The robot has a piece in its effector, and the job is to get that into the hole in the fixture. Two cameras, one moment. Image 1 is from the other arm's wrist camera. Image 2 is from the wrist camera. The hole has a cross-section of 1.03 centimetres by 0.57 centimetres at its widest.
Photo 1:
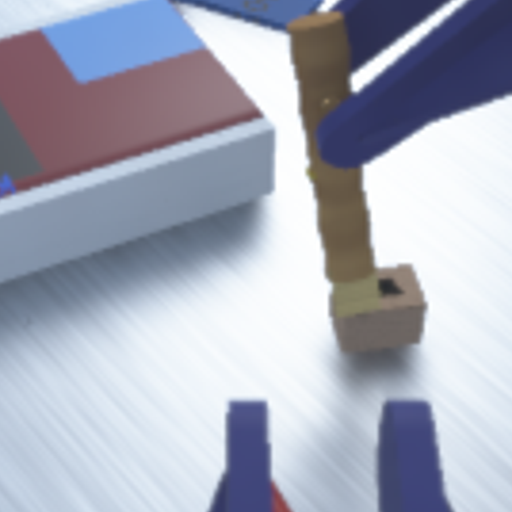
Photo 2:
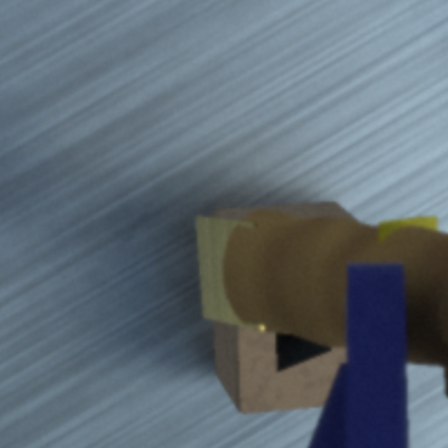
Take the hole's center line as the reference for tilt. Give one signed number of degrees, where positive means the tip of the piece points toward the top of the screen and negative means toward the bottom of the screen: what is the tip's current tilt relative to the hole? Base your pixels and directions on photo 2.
-7
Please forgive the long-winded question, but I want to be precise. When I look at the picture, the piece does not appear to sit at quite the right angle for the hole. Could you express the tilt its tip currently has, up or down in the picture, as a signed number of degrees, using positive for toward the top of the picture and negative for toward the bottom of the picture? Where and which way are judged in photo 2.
-7°
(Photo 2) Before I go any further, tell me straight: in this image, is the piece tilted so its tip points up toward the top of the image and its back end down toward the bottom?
No
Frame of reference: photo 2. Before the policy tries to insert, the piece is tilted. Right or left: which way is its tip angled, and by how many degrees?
Left, 18 degrees
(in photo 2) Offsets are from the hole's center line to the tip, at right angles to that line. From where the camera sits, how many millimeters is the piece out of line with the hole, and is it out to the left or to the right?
8.7 mm, to the left
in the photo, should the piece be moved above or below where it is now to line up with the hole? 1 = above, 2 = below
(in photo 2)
2
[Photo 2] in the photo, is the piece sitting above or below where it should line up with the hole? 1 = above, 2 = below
1
